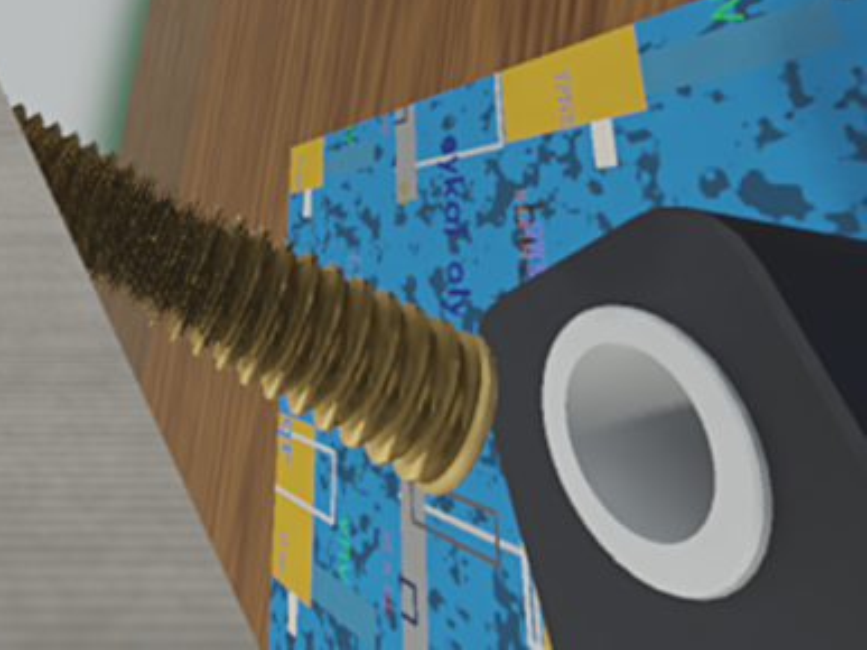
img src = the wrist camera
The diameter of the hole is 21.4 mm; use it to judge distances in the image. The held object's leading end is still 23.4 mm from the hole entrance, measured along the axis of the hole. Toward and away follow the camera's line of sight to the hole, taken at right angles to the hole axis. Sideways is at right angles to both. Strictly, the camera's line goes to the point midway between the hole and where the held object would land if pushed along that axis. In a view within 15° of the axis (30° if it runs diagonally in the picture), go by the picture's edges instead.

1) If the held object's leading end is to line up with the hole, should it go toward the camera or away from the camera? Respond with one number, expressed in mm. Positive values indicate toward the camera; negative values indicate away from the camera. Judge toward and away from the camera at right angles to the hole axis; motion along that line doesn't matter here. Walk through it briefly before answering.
Tip at (456, 415), hole at (631, 436)
Gap along the axis ≈ 23.4 mm
Pushed straight in, it lands at (666, 462)
Its miss has a component of 32.9 px toward the camera
Scale that way ≈ 7.34 px/mm
Offset = 32.9 / 7.34 = 4.5 mm
So: -4.5
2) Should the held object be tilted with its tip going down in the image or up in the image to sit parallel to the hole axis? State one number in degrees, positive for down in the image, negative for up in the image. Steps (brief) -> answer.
Tip at (456, 415)
50 mm back along its center line: (83, 209)
If it were straight, that would be at (48, 323)
The difference has a component of 123.4 px up in the image
At about 7.64 px/mm, that's 123.4 / 7.64 = 16.2 mm
Its tail end leans asin(16.2 / 50) = 19° that way, so its tip points down in the image
So: -19
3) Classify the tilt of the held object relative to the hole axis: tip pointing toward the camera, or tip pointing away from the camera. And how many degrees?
Toward, 10 degrees
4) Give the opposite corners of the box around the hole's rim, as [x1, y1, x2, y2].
[565, 342, 715, 544]
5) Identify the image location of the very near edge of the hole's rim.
(712, 453)
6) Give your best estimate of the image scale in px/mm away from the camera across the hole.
6.9
